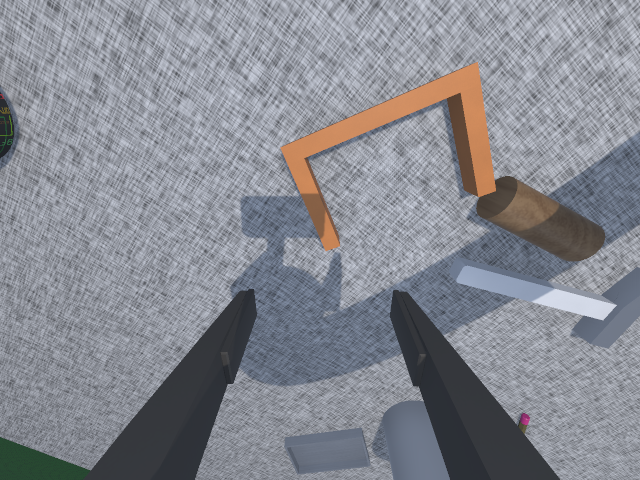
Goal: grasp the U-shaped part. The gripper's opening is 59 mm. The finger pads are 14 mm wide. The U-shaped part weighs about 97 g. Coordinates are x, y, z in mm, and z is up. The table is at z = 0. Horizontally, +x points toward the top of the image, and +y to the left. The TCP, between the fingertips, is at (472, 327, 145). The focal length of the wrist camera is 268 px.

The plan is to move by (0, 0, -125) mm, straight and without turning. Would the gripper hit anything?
No.

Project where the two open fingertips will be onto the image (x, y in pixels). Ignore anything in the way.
(289, 212) and (357, 212)

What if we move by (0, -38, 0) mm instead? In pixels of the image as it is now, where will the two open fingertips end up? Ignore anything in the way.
(343, 302) and (480, 303)

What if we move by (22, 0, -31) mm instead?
(265, 228) and (381, 229)

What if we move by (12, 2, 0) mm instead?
(247, 279) and (388, 280)

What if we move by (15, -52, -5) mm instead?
(375, 266) and (514, 267)
